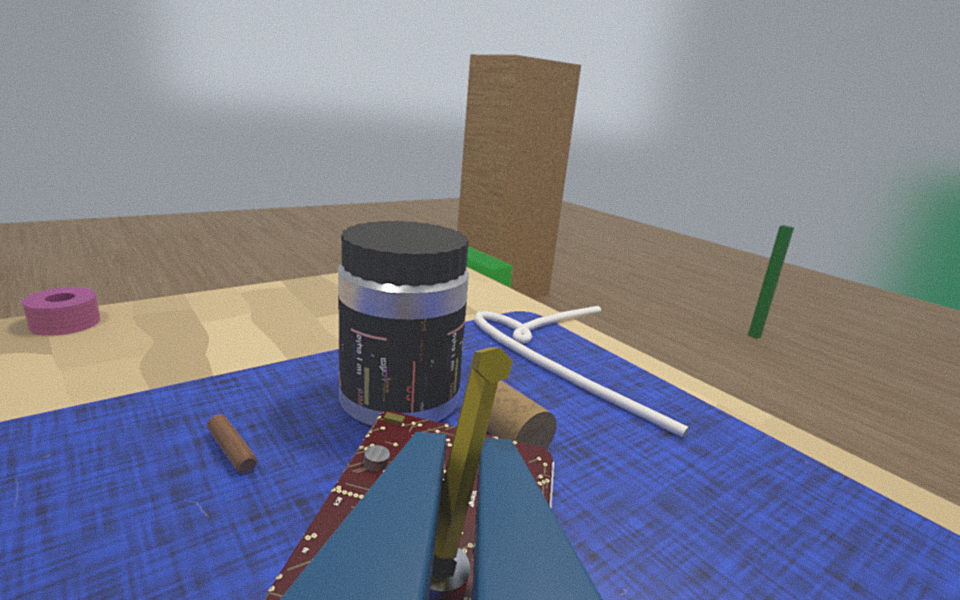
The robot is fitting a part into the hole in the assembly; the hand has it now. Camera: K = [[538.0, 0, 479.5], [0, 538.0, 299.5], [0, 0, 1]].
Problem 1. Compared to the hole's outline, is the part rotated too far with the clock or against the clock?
against

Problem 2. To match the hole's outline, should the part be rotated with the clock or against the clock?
with

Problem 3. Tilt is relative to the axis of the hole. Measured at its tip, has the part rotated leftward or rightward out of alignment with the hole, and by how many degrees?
Leftward, 3°

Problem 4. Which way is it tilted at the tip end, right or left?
left

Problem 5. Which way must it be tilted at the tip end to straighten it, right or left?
right

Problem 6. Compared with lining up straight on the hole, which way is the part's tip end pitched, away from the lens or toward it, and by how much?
Toward the lens, 28°

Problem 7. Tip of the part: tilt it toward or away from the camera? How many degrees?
Away, 28°

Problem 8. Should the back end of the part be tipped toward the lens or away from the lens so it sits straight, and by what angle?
Toward the lens, 28°
